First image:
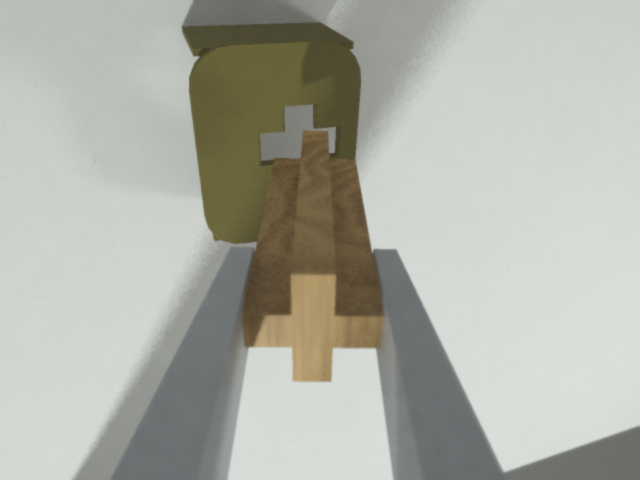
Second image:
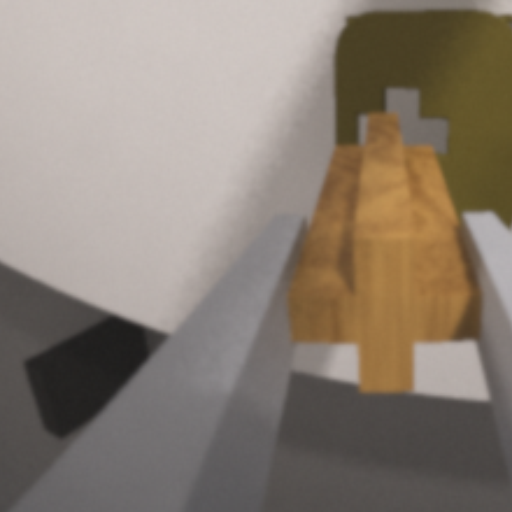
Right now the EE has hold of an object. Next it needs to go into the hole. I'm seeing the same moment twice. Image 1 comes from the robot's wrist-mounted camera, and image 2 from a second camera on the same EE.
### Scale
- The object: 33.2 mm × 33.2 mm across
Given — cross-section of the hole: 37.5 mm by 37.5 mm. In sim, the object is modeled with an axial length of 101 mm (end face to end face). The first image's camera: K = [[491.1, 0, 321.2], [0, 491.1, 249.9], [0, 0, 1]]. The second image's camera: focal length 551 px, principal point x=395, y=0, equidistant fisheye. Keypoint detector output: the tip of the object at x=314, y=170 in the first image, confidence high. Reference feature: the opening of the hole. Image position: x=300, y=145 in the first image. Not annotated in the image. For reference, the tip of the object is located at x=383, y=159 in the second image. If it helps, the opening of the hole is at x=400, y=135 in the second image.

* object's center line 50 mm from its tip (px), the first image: x=314, y=228
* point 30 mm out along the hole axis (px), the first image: x=320, y=172
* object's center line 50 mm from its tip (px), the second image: x=384, y=214
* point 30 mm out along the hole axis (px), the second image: x=376, y=150
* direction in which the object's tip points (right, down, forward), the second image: [-0.02, 0.00, 1.00]
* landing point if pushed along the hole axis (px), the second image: x=408, y=142
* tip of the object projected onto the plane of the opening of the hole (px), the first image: x=293, y=141
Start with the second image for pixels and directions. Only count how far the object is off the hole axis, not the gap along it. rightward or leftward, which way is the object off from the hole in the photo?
rightward
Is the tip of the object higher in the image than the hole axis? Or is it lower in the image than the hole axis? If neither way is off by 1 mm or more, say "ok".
lower
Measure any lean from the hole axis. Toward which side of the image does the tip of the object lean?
Left
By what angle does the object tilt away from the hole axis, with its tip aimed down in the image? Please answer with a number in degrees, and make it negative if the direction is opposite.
-3
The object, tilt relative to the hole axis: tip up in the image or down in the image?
up
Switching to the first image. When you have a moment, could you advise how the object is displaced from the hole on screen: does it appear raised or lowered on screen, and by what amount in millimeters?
Raised, 2.7 mm
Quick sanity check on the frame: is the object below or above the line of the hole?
Above
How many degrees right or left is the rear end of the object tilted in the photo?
18° left.
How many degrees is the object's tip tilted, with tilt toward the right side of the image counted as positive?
18°
